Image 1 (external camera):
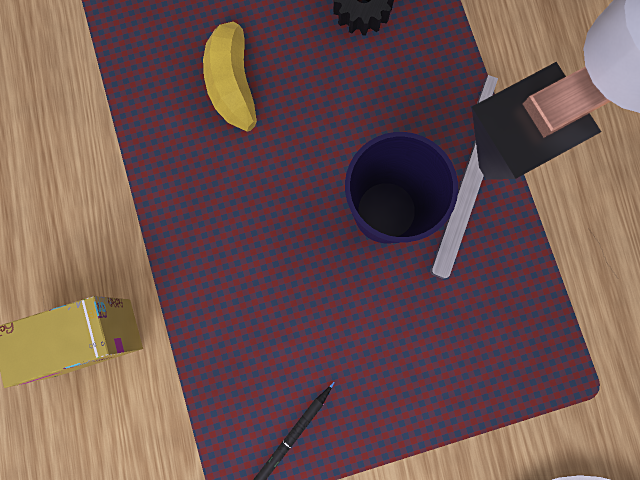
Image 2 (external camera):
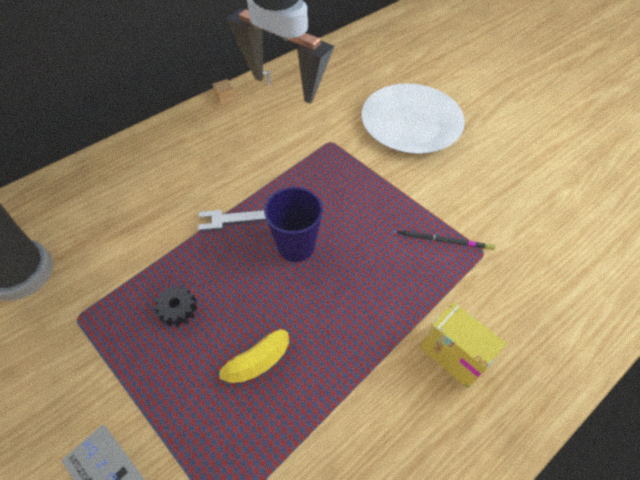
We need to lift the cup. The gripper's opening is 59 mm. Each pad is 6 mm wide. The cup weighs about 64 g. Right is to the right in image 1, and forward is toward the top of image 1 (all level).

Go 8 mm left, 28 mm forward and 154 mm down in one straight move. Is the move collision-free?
Yes
